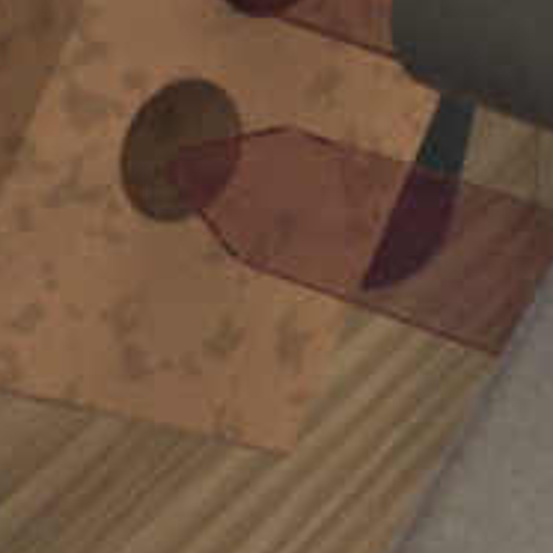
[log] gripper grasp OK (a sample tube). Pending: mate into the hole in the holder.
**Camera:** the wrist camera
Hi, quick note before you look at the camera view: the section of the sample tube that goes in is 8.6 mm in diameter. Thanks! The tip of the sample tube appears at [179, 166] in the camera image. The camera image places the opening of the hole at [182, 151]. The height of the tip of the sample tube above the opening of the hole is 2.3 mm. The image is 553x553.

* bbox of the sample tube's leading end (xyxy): [166, 149, 193, 183]
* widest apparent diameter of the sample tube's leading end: 35 px
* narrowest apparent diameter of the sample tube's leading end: 25 px
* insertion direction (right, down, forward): [-0.79, -0.29, 0.55]
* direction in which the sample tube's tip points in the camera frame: [-0.83, -0.25, 0.50]
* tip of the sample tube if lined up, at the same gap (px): [206, 161]
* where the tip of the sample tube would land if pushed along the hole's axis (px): [155, 155]

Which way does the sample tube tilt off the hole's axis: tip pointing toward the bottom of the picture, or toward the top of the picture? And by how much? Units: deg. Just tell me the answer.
3° down

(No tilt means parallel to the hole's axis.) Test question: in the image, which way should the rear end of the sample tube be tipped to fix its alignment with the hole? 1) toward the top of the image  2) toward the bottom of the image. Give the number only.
2

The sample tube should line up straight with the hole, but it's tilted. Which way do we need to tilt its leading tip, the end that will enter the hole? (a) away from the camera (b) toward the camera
a

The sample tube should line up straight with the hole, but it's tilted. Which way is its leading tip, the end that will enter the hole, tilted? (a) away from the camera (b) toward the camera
b

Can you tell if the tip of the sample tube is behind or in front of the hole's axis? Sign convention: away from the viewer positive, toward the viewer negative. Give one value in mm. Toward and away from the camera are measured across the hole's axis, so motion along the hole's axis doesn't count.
-1.8

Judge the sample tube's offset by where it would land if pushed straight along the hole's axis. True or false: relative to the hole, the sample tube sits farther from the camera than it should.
False
